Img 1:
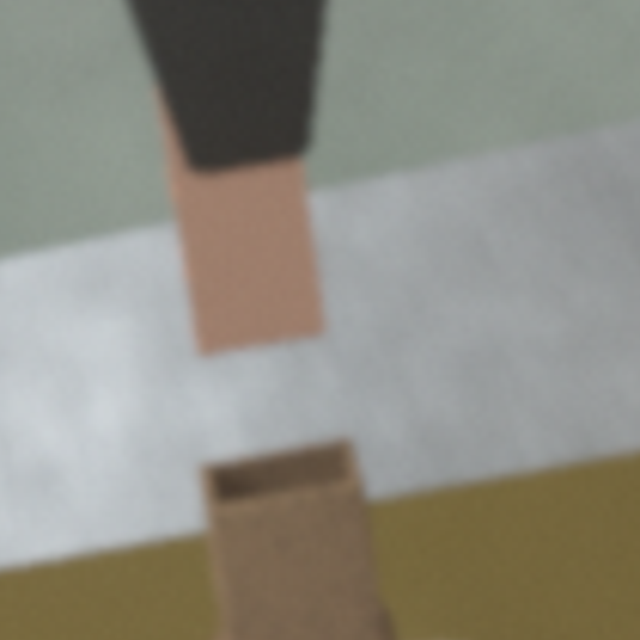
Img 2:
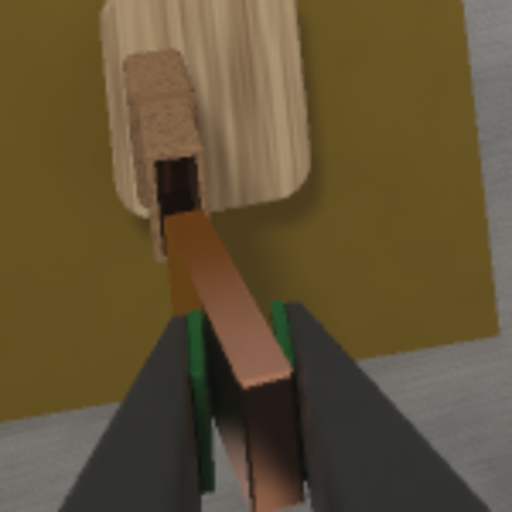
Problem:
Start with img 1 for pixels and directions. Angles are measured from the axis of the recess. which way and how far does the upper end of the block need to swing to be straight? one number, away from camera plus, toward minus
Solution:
-6°
